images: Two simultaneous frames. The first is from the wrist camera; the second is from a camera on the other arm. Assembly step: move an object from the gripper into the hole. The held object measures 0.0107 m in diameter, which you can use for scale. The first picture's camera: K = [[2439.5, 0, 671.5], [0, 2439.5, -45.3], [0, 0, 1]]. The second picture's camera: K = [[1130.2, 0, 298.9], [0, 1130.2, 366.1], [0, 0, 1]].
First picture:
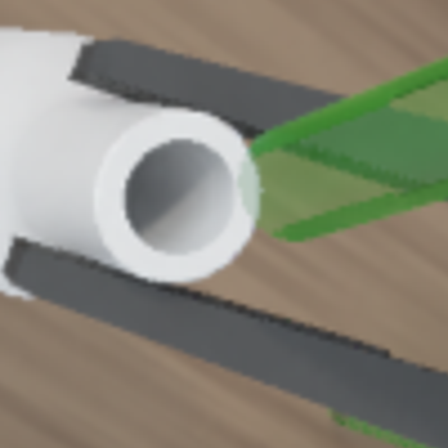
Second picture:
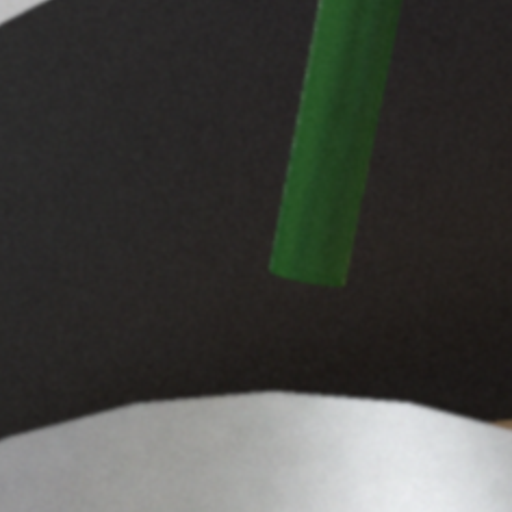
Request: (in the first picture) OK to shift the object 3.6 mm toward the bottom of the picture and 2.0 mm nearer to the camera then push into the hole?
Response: No. Swing the object's rear end 11° toward the bottom of the picture and 3° further from the camera, pivoting on its tip. Then make that move, and push it straight in.
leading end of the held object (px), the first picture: (294,183)
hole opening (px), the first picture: (180,197)
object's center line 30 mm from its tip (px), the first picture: (425,136)
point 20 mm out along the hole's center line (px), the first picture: (250,214)
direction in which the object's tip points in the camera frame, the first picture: [-0.49, 0.21, 0.85]
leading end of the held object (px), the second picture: (306,277)
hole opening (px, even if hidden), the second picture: (280,430)
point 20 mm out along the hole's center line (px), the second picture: (280,298)
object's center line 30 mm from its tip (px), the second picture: (349,60)
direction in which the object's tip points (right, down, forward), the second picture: [-0.19, 0.96, 0.20]
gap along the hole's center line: 23.4 mm
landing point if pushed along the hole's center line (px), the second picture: (306,434)
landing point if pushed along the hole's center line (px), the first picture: (208,165)
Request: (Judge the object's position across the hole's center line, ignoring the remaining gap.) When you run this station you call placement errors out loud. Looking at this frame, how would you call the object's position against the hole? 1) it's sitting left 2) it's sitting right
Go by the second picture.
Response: 2
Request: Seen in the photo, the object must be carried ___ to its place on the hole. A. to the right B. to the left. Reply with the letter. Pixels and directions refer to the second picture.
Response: B
